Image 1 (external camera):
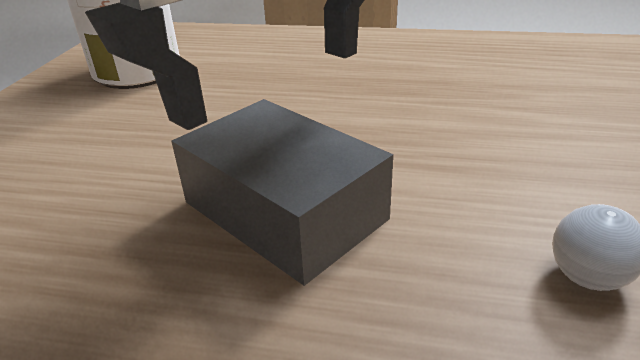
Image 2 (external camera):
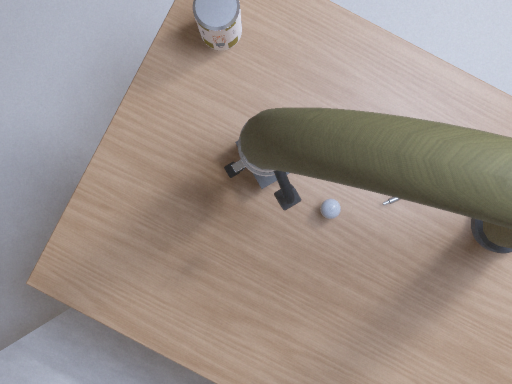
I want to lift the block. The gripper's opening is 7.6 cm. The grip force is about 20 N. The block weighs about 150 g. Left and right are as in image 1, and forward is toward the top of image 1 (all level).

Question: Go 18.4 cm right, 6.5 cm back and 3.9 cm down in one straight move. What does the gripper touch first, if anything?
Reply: Nothing
